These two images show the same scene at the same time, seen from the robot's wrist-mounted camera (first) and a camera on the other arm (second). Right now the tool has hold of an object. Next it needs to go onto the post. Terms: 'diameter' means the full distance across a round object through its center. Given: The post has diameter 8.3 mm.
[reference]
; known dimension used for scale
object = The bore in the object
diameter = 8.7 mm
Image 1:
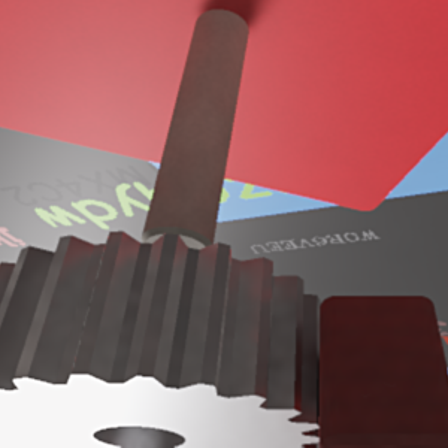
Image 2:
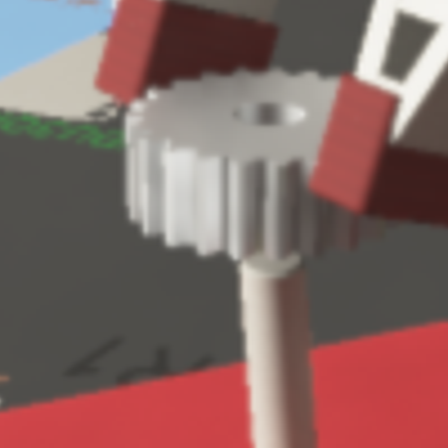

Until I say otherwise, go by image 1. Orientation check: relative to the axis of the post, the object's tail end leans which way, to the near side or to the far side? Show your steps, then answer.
Leading end at (162, 314)
10 mm back along its center line: (143, 414)
If it were straight, that would be at (140, 416)
The difference has a component of 1.5 px to the near side
At about 2.14 px/mm, that's 1.5 / 2.14 = 0.7 mm
Its tail end leans asin(0.7 / 10) = 4° that way, so its leading end points to the far side
=> near side
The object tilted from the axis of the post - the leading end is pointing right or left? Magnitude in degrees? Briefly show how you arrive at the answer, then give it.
Leading end at (162, 314)
10 mm back along its center line: (143, 414)
If it were straight, that would be at (140, 416)
The difference has a component of 2.9 px right
At about 10.44 px/mm, that's 2.9 / 10.44 = 0.3 mm
Its tail end leans asin(0.3 / 10) = 2° that way, so its leading end points left
=> 2° left
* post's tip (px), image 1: (176, 248)
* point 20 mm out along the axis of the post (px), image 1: (135, 442)
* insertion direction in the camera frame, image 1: [0.05, -0.77, 0.63]
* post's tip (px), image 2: (272, 260)
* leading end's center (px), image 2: (268, 204)
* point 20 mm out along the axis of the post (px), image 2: (261, 113)
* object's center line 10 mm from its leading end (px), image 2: (268, 130)
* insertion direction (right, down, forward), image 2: [0.04, 0.94, 0.34]
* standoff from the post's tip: 7.7 mm
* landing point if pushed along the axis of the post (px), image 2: (272, 260)
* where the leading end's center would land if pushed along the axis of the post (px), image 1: (176, 248)
